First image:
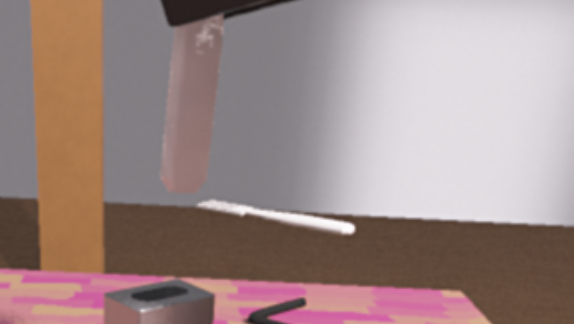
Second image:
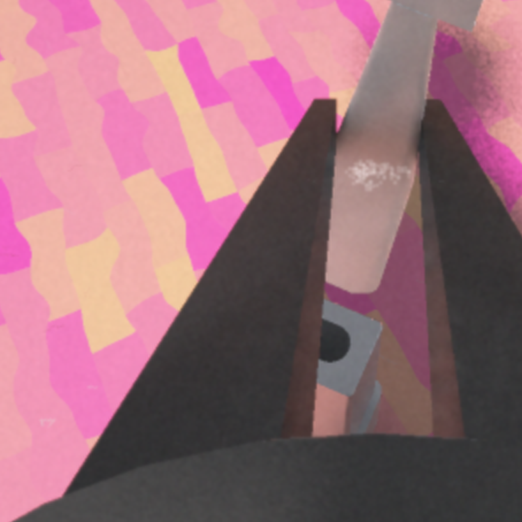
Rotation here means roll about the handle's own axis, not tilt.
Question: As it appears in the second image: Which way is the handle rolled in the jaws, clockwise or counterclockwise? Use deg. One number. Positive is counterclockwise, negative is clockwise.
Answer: -20
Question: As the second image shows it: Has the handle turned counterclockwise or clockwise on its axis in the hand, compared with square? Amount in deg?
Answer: 20 degrees clockwise
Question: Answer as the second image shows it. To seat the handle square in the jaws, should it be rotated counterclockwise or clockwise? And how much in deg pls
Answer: 20 degrees counterclockwise
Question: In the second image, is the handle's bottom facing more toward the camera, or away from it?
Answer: away
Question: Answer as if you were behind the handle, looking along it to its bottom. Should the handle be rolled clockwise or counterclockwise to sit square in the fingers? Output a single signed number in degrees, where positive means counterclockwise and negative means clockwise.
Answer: +20
